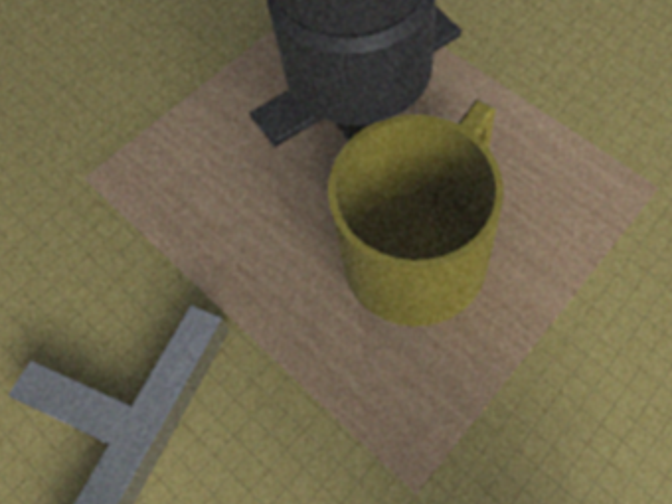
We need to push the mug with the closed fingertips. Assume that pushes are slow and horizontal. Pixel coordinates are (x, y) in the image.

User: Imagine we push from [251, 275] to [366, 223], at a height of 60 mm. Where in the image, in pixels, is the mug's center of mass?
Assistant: [421, 221]

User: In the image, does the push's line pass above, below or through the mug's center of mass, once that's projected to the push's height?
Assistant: Through it

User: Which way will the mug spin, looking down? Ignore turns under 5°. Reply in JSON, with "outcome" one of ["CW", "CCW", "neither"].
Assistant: {"outcome": "neither"}
